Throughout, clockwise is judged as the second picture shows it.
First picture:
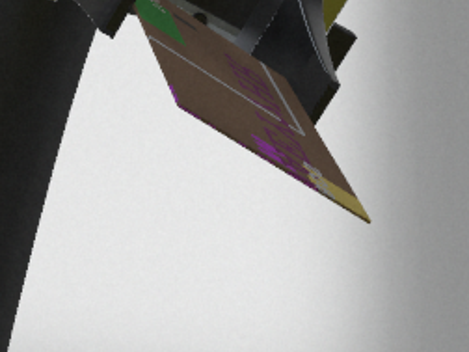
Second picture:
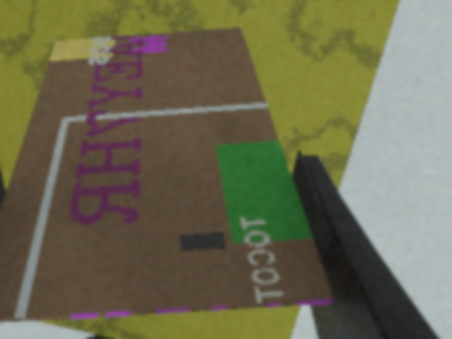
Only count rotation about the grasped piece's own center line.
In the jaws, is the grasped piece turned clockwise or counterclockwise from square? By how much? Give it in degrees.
counterclockwise, 6°
